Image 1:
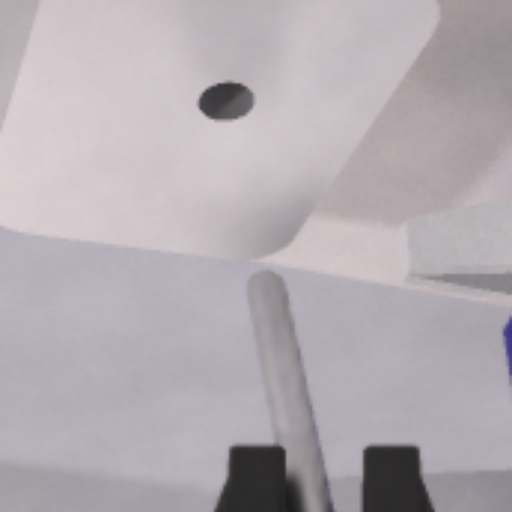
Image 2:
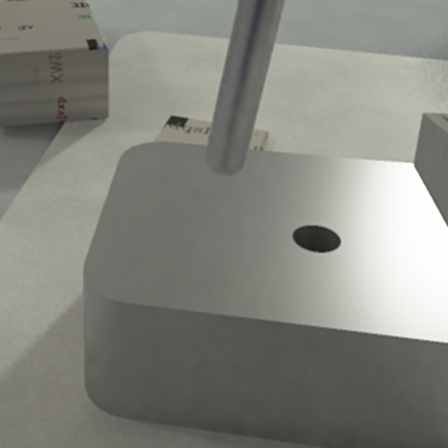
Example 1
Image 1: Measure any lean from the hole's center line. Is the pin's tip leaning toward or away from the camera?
It's leaning away from the camera.
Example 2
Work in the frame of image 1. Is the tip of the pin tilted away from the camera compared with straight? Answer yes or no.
yes
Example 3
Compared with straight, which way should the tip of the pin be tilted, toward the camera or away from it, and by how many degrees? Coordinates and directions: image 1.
Toward the camera, 7°
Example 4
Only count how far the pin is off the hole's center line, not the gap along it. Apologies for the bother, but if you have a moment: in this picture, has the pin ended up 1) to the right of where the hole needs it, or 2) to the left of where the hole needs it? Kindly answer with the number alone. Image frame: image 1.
1
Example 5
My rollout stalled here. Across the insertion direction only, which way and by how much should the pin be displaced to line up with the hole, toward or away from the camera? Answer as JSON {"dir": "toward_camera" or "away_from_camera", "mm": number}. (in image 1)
{"dir": "toward_camera", "mm": 18}
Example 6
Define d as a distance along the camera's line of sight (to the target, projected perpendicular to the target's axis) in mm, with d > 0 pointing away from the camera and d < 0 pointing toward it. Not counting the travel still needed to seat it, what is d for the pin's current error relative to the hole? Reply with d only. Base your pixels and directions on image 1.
18
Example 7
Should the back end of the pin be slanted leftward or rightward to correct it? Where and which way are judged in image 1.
It should be slanted leftward.
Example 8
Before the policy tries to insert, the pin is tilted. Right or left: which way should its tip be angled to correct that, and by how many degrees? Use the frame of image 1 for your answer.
Right, 3 degrees
